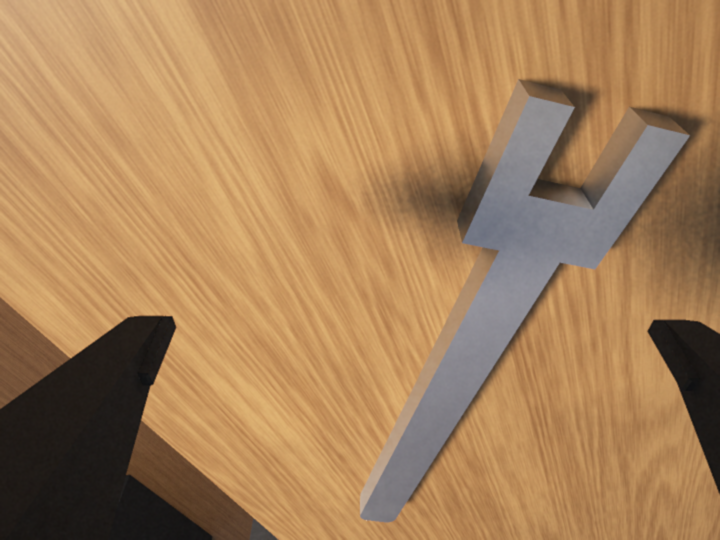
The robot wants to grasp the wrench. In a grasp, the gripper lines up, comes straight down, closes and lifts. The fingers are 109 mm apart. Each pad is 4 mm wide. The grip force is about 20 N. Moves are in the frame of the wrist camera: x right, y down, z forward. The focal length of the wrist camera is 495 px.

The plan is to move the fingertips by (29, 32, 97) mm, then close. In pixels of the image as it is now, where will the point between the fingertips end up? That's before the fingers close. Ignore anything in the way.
(455, 372)

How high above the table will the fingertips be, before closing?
9 mm

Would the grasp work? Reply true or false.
true
